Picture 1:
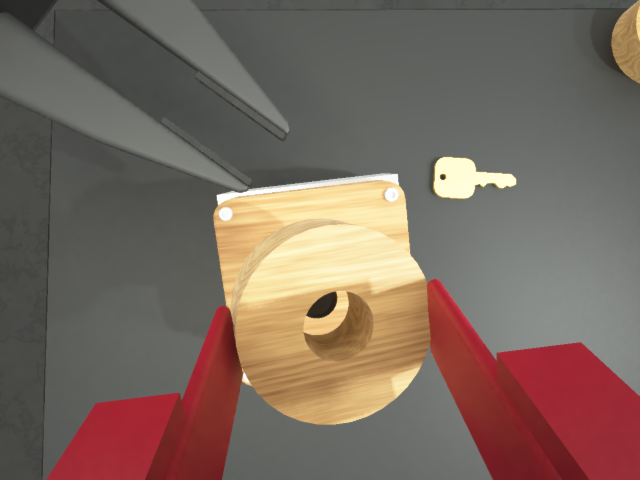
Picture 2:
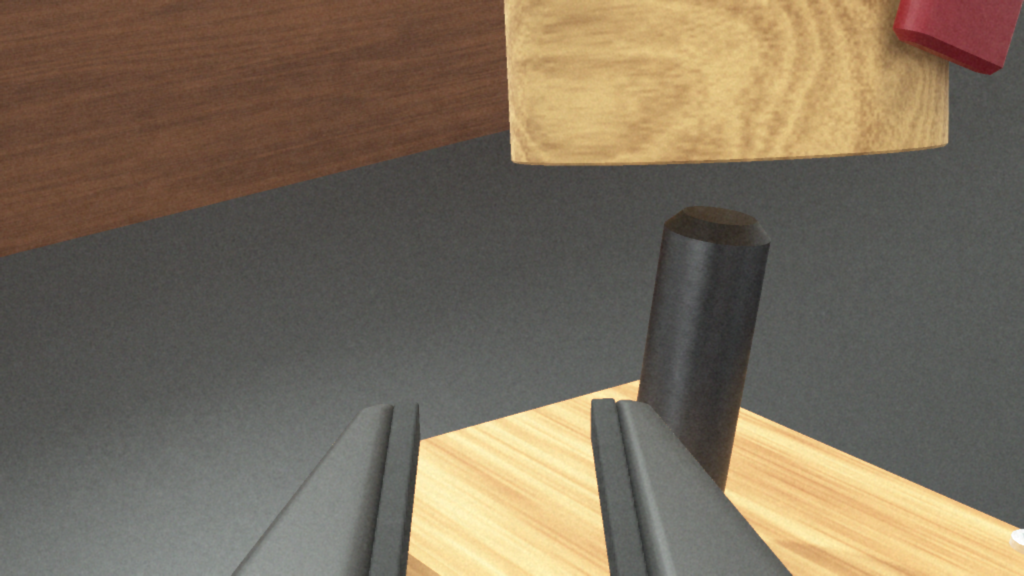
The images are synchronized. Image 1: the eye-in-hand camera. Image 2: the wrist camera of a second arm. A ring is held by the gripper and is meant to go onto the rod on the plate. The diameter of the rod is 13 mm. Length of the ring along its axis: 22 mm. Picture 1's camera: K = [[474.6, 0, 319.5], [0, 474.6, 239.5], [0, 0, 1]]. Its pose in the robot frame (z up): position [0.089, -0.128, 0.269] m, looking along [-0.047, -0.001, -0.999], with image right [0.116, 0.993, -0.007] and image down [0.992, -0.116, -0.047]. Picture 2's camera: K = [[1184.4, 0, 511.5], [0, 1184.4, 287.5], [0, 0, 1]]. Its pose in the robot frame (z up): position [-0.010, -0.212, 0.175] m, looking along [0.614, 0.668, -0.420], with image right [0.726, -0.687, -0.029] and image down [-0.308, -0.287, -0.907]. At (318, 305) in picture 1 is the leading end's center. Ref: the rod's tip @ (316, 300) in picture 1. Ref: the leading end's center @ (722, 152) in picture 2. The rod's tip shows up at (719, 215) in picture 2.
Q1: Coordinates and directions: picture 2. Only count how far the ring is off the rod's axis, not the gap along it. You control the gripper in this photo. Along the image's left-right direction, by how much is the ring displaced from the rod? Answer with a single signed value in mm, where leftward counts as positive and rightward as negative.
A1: +0.9 mm

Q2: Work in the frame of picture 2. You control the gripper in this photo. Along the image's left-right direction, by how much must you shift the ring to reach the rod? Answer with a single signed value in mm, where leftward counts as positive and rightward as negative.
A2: -0.9 mm

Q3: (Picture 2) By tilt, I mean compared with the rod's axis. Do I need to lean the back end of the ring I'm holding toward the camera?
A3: Yes.

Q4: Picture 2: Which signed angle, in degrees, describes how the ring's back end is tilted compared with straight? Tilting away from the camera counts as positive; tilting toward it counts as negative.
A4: +7°

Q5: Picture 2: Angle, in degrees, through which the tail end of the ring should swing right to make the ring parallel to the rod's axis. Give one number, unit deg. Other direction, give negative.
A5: 11

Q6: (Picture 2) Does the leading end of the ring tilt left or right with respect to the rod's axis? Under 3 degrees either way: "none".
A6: Right

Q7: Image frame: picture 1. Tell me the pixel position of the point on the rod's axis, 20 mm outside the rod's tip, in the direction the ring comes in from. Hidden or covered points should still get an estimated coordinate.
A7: (317, 320)

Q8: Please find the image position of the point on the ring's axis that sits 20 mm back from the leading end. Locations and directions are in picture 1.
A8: (337, 324)

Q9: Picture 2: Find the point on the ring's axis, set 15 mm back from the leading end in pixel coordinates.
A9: (720, 24)

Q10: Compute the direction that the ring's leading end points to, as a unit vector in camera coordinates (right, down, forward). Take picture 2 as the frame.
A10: [0.05, 0.99, 0.15]

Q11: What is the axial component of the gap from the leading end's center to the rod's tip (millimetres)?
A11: 7.7 mm

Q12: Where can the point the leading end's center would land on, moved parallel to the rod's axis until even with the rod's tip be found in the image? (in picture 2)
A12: (712, 214)

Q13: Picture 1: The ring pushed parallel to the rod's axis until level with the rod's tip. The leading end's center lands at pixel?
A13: (318, 298)

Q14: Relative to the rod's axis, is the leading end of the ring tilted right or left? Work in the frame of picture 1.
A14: Left

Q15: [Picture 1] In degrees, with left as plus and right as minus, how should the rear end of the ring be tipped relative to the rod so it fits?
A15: +13°

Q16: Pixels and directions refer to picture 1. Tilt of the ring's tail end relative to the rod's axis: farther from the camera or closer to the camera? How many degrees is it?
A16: Closer, 2 degrees

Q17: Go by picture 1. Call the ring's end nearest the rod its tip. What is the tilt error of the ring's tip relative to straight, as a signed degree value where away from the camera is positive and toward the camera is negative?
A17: +2°
